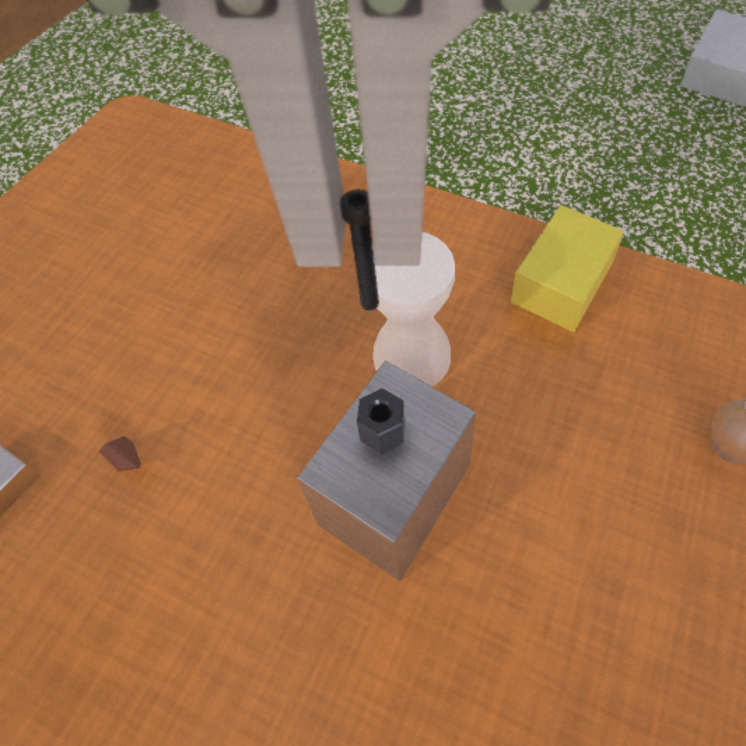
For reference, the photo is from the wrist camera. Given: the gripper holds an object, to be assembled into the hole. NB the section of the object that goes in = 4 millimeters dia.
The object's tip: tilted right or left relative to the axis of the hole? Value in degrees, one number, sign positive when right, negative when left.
0.0

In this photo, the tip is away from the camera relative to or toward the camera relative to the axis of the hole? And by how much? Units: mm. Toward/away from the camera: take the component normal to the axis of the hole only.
toward, 0.2 mm

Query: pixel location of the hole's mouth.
(380, 410)

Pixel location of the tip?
(370, 303)

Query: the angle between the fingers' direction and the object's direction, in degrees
0.3°

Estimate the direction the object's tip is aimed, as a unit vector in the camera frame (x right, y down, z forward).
[0.00, 0.62, 0.78]

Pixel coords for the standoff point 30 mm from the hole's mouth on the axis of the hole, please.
(373, 356)

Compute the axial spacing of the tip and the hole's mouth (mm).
52.7 mm

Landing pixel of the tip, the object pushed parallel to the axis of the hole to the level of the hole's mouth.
(383, 411)
